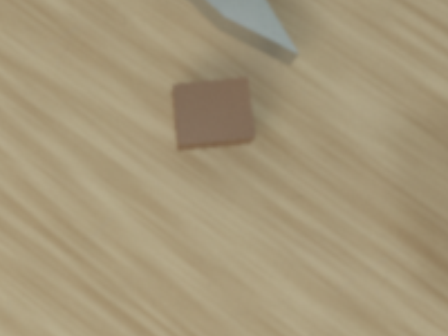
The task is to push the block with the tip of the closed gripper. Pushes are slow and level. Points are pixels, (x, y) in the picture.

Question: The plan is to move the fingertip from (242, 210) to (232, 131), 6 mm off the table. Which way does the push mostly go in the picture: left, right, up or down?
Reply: up

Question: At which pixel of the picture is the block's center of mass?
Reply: (211, 114)

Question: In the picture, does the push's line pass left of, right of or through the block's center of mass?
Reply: Right of it

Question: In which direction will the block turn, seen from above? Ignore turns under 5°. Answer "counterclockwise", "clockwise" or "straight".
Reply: counterclockwise
